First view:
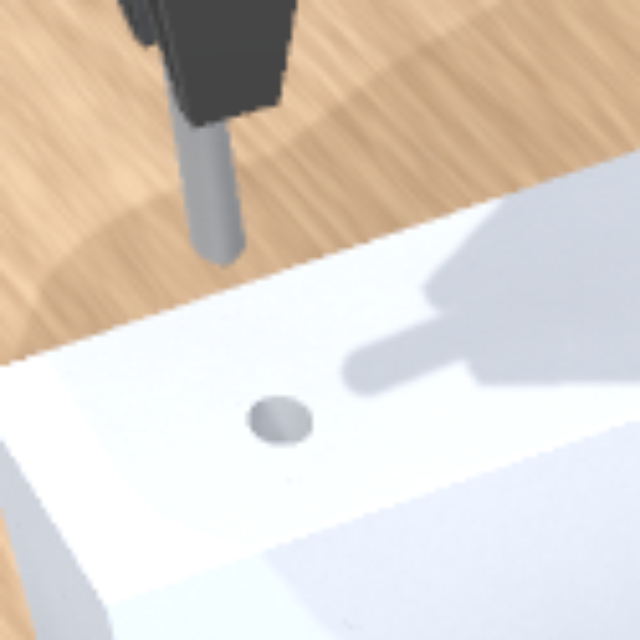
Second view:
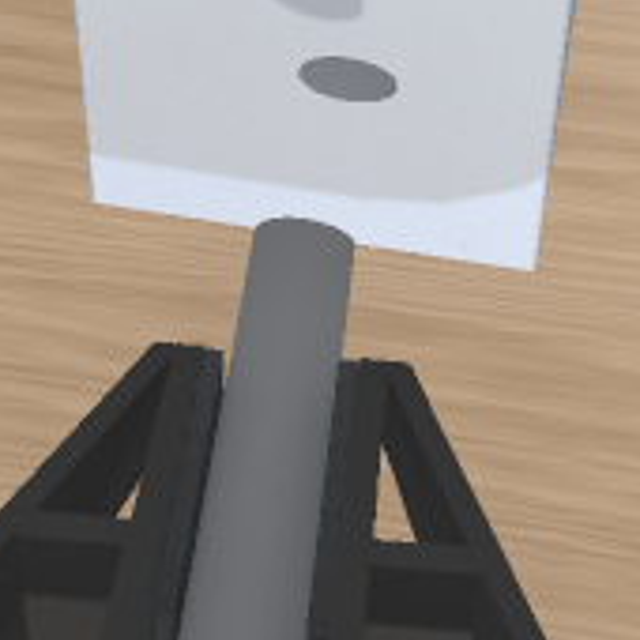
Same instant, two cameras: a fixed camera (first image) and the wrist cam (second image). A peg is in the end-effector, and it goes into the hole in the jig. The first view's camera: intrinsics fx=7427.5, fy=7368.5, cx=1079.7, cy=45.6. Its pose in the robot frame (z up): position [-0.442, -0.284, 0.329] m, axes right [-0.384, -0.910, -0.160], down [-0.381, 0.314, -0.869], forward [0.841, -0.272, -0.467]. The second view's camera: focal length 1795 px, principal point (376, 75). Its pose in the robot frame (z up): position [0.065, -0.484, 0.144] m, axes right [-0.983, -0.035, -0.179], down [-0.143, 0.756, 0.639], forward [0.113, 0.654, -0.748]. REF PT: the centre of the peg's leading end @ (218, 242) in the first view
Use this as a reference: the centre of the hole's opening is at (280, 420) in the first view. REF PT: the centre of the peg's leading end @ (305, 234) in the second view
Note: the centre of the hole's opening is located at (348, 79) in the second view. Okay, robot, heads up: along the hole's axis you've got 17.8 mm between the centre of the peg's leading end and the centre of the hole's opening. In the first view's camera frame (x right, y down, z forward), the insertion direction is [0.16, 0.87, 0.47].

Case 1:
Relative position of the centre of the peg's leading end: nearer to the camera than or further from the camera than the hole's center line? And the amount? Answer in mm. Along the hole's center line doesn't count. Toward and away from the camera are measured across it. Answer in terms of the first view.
Nearer, 0.2 mm
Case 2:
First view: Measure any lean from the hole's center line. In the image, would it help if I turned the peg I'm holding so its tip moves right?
Yes
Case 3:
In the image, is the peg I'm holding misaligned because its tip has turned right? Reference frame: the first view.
No
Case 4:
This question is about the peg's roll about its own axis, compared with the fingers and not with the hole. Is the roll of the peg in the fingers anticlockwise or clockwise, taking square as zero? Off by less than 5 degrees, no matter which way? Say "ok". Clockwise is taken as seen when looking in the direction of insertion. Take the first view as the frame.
Clockwise
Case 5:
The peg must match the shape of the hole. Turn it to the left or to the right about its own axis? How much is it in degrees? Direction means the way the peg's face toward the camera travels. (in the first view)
Right, 7 degrees
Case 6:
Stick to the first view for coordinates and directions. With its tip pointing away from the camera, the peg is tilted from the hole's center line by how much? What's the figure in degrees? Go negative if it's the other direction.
5
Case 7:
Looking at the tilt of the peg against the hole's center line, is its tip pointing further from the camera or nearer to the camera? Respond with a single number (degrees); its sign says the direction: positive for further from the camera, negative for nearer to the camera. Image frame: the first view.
5
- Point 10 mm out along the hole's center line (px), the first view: (254, 317)
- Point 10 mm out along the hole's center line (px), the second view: (325, 156)
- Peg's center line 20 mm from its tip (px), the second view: (276, 423)
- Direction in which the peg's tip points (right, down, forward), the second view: [0.07, -0.61, 0.79]
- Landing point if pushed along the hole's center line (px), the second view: (347, 91)
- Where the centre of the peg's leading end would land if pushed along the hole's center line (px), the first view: (264, 426)
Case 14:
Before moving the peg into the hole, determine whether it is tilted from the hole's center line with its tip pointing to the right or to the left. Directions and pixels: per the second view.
Left
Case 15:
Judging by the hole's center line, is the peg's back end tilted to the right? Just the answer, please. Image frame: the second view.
Yes
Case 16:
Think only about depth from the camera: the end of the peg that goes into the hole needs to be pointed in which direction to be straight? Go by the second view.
Toward the camera
